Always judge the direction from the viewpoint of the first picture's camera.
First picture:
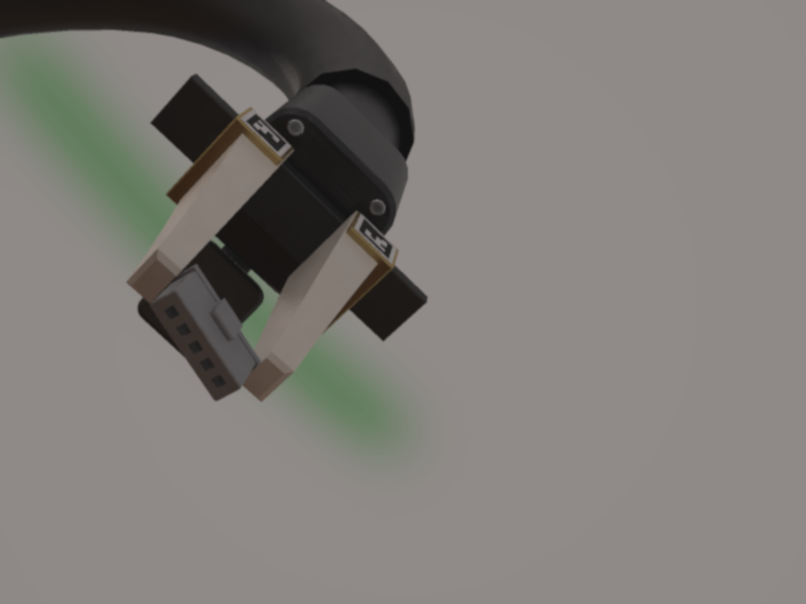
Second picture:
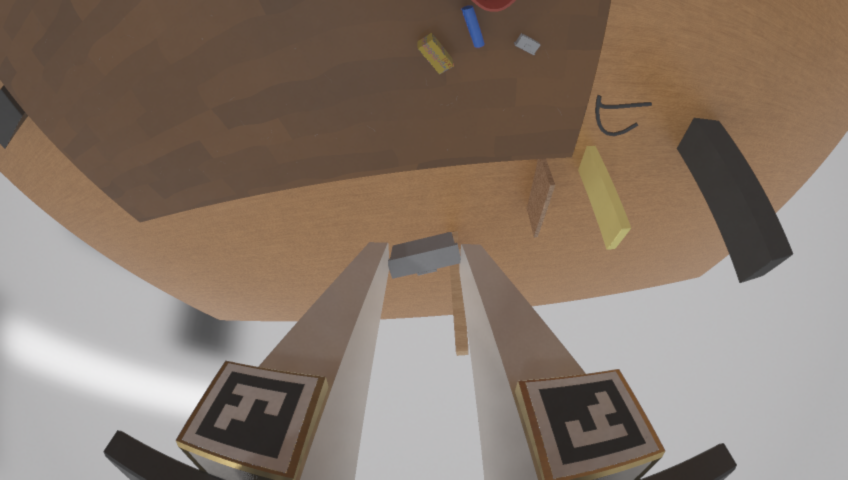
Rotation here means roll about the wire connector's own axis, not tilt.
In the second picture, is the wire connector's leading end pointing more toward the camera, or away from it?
away

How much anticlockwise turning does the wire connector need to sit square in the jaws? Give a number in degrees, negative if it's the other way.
+15
